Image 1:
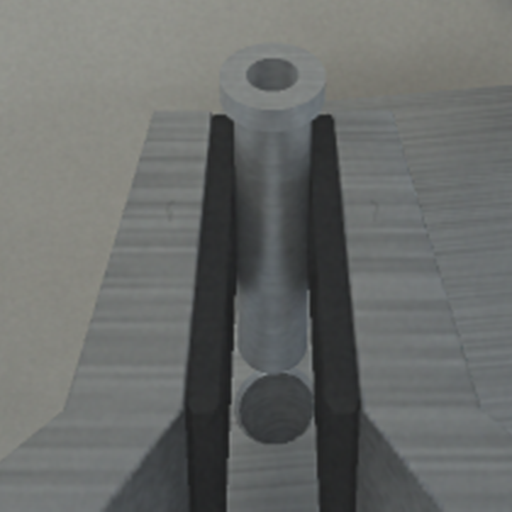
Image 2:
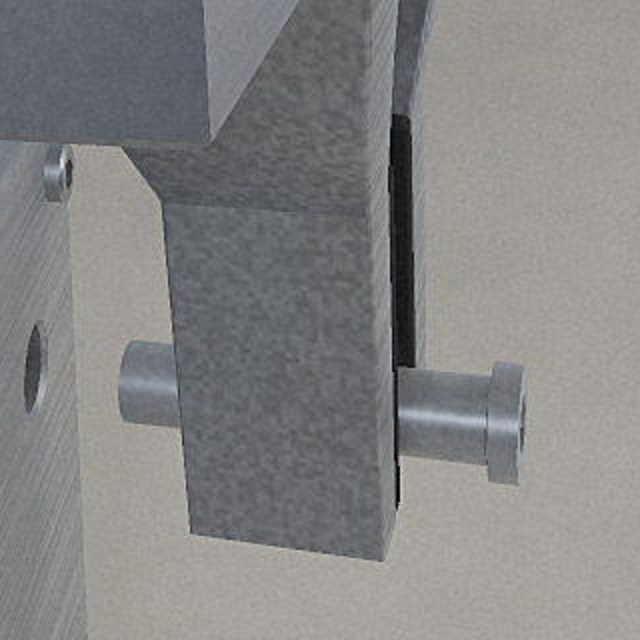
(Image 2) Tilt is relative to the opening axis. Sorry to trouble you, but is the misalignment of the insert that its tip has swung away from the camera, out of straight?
Yes
